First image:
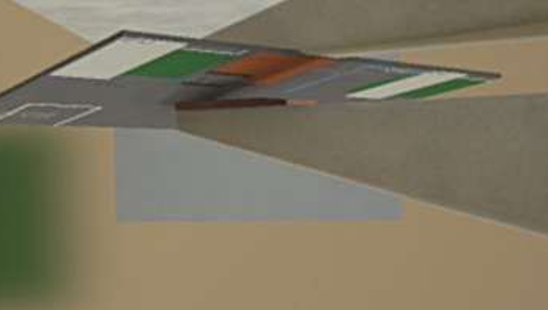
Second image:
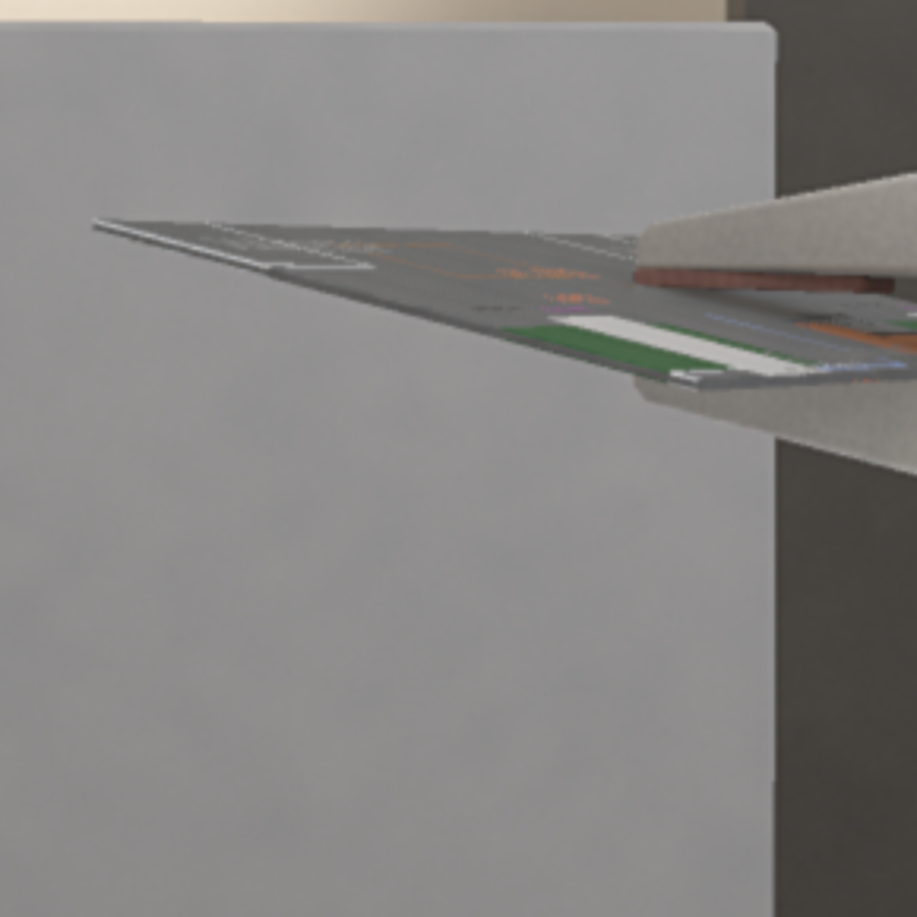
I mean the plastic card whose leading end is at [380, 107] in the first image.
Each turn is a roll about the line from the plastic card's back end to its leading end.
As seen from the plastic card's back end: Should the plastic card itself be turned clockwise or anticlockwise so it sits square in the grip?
Clockwise
